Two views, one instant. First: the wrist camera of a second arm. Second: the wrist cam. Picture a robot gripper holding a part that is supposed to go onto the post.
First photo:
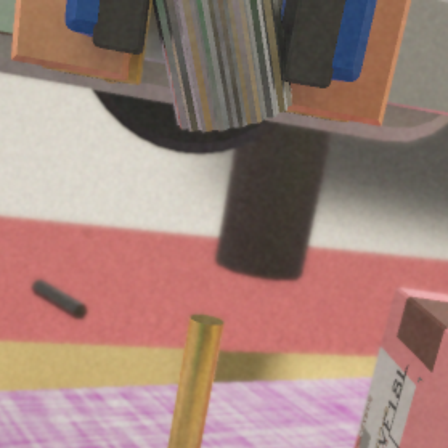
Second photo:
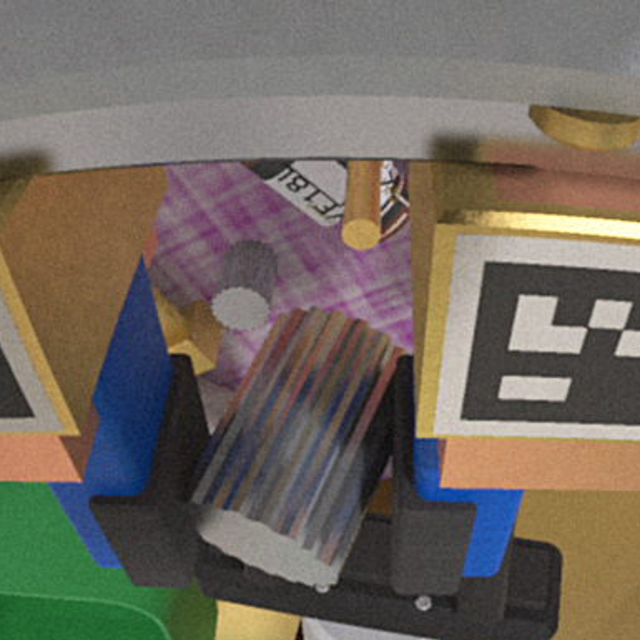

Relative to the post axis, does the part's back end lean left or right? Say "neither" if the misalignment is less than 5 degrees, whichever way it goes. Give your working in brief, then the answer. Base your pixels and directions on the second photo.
Leading end at (345, 359)
20 mm back along its center line: (269, 514)
If it were straight, that would be at (338, 510)
The difference has a component of 70.9 px left
At about 10.15 px/mm, that's 70.9 / 10.15 = 7.0 mm
Its back end leans asin(7.0 / 20) = 20° that way, so its leading end points right
=> left
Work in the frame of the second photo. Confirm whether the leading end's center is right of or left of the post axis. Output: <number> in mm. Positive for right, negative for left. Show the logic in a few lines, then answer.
Leading end at (345, 359), post at (361, 234)
Gap along the axis ≈ 31.5 mm
Pushed straight on, it lands at (354, 202)
Its miss has a component of 8.0 px left
Scale that way ≈ 6.95 px/mm
Offset = 8.0 / 6.95 = 1.2 mm
=> -1.2
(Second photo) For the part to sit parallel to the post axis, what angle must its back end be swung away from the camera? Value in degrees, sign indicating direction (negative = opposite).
-12
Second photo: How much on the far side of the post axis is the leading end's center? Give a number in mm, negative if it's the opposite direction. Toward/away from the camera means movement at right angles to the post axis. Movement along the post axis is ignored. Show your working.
The second photo: leading end at (345, 359), post at (361, 234)
The first photo: leading end at (234, 112), post at (207, 319)
Let g be the gap along the axis, d the offset away from the second photo's camera, and s the offset to the right in the second photo
s ≈ -1.1 mm
In the second photo it looks 14.0 mm out along the axis: 0.59 g + 0.81 d + 0.01 s = 14.0
In the first photo it looks 31.9 mm out along the axis: 0.96 g - 0.27 d + 0.01 s = 31.9
Solving: g = 31.6 mm, d = -5.7 mm
=> -5.7
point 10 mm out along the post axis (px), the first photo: (218, 258)
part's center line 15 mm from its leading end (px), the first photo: (217, 7)
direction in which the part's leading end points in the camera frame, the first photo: [0.19, 0.83, 0.53]
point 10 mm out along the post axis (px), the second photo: (359, 277)
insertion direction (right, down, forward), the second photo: [0.00, -0.83, 0.56]
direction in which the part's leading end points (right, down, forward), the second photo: [0.36, -0.85, 0.37]
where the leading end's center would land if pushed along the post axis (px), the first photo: (200, 308)
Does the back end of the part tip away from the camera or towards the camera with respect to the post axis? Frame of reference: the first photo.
towards
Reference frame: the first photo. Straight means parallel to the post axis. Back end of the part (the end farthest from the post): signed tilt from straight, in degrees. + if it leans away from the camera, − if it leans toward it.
-13°
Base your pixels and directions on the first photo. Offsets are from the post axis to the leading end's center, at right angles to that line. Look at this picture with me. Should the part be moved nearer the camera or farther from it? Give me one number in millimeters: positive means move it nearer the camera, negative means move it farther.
+5.8 mm
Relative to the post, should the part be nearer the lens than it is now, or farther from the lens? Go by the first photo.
Nearer
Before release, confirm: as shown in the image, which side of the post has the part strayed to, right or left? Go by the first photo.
Left
